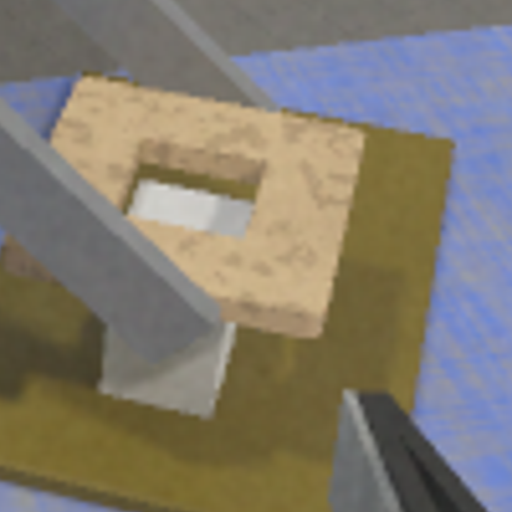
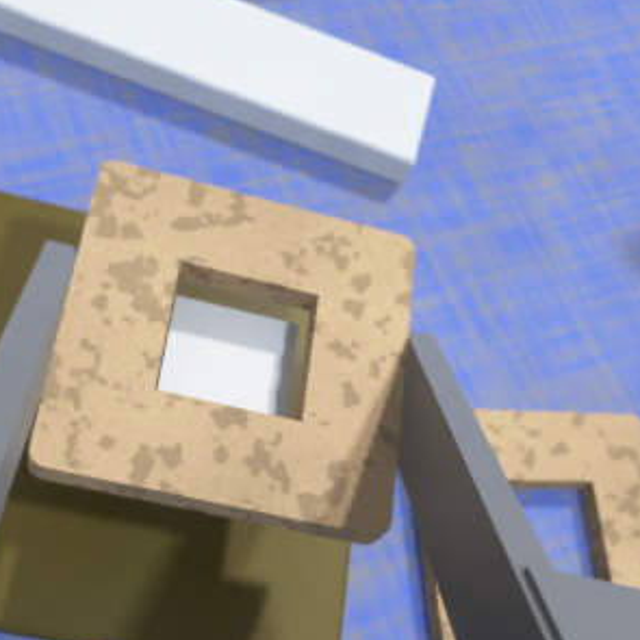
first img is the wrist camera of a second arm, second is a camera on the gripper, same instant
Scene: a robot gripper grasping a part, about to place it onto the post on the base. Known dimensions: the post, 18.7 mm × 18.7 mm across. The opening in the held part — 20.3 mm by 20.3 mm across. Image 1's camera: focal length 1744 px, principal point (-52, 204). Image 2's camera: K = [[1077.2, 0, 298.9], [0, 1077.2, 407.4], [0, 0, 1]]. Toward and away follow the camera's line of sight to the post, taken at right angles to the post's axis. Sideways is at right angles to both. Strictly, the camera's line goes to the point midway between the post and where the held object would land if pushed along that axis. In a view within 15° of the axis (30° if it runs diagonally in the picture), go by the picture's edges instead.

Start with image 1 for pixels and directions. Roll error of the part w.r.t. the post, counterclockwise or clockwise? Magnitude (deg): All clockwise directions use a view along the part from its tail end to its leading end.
0°
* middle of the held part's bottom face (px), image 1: (188, 210)
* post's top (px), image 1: (185, 225)
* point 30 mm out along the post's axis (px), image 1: (206, 68)
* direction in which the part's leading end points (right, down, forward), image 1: [-0.02, 0.78, 0.62]
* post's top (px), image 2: (228, 365)
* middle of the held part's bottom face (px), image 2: (233, 355)
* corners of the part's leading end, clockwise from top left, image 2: (98, 176), (405, 255), (378, 548), (23, 476)
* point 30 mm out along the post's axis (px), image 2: (278, 257)
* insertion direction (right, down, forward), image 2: [-0.26, 0.40, 0.88]
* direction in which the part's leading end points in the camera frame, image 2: [-0.26, 0.40, 0.88]
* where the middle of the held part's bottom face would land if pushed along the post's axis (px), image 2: (228, 364)
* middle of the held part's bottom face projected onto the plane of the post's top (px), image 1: (186, 226)
